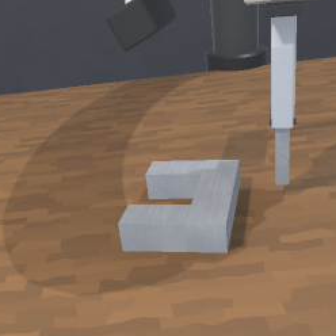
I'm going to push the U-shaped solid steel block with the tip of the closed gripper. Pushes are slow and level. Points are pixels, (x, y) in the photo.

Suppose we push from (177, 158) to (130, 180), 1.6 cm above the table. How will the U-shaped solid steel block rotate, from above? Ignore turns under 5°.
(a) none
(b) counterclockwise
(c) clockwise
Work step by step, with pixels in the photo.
In the photo, it goes mostly left.
The center of mass is at (193, 201). Projected to the push's height, it's at (192, 194).
The push's line passes above the center of mass.
Pushing left, above the center of mass, turns it counterclockwise.
Answer: b
